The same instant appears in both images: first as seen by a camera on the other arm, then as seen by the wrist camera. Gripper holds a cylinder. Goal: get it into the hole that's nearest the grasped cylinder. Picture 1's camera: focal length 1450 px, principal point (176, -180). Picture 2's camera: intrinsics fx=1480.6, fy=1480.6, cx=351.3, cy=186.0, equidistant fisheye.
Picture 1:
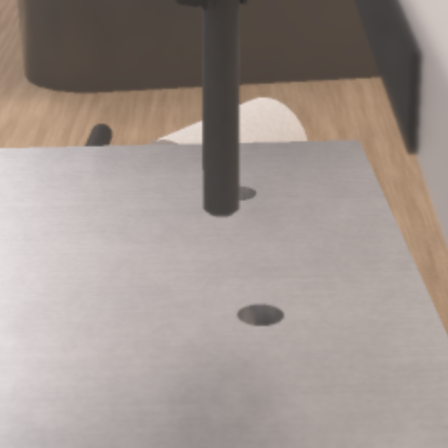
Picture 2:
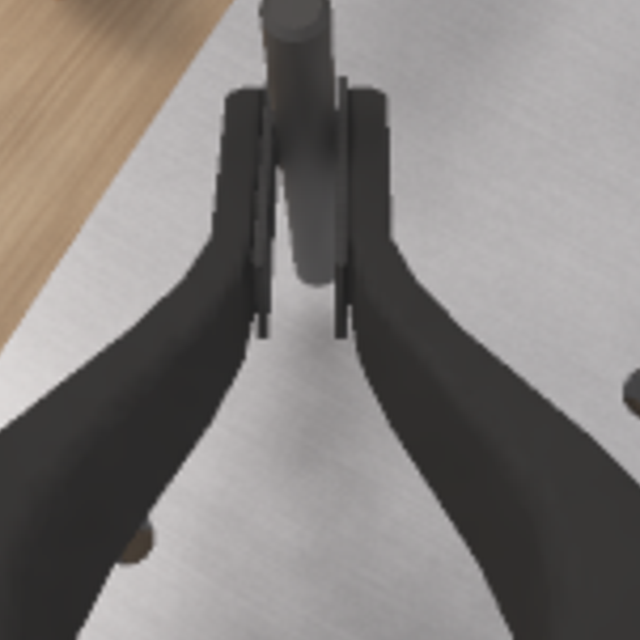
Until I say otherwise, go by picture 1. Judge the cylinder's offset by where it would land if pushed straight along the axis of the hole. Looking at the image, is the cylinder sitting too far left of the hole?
Yes
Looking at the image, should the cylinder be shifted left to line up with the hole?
No
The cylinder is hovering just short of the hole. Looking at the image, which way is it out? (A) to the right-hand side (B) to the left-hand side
B
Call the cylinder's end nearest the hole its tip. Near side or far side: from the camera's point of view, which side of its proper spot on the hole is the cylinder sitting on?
Far side
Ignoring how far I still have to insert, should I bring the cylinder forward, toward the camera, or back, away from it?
I should bring it forward.
